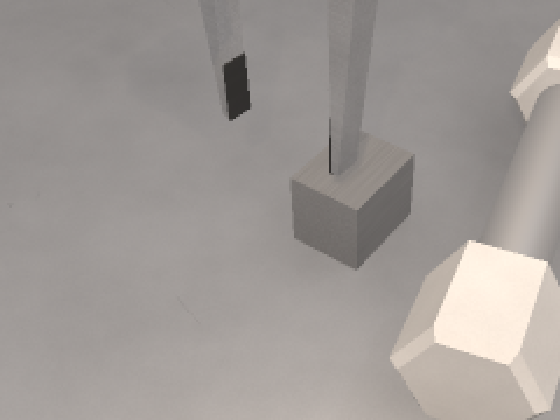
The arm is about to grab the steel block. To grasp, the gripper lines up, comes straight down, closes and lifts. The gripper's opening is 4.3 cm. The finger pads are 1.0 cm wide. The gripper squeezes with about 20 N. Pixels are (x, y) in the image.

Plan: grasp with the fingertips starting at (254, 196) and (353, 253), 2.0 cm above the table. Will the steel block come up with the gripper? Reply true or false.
false
